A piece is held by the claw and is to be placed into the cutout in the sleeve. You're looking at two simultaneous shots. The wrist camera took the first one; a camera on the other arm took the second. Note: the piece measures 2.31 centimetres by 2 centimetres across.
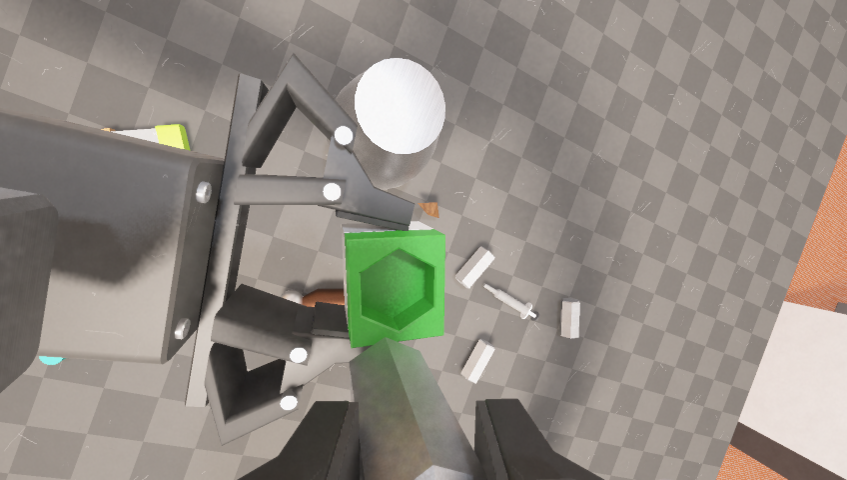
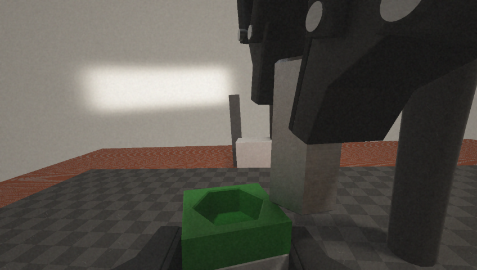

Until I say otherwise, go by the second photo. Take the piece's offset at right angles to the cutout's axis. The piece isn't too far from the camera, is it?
Yes, it is.

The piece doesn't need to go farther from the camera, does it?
No, it doesn't.

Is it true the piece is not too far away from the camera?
No

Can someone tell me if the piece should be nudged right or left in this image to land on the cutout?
It should be nudged left.

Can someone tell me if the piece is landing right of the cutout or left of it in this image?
It's landing right of it.
